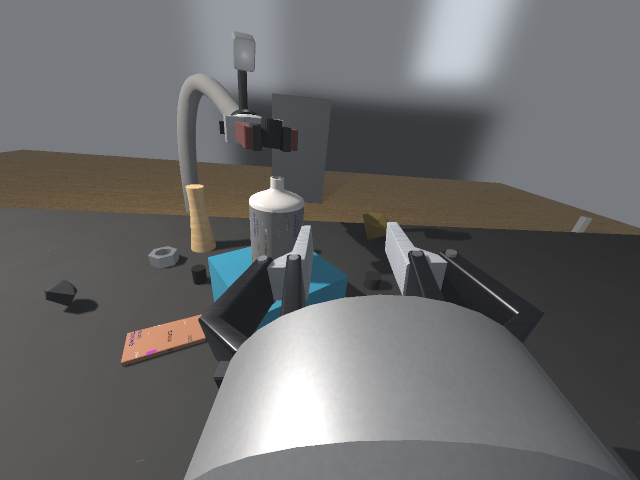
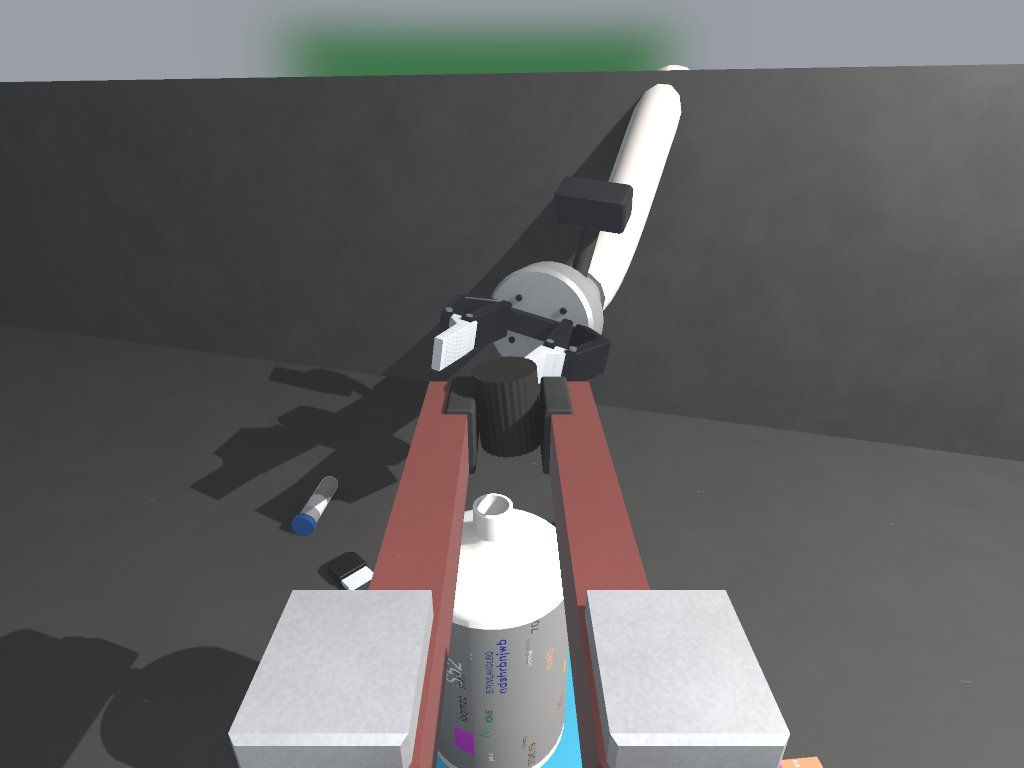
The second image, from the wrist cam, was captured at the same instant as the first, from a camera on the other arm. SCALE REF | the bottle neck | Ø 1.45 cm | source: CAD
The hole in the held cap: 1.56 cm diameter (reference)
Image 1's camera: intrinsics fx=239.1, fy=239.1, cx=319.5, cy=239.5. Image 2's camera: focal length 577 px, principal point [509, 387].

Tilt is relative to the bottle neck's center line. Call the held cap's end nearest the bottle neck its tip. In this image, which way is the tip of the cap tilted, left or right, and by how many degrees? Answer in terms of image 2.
Right, 6 degrees
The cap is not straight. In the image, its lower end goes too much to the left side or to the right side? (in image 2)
right
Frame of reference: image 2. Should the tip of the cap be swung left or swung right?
It should be swung left.
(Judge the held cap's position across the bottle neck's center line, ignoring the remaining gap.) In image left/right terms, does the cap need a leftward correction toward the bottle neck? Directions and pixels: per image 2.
Yes
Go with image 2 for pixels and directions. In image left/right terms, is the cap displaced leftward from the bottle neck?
No
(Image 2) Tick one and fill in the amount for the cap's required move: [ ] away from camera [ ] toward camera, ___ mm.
Away from camera, 5.4 mm
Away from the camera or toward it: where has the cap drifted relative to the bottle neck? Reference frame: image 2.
Toward it
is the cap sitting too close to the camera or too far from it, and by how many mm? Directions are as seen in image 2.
too close to the camera, 5.4 mm
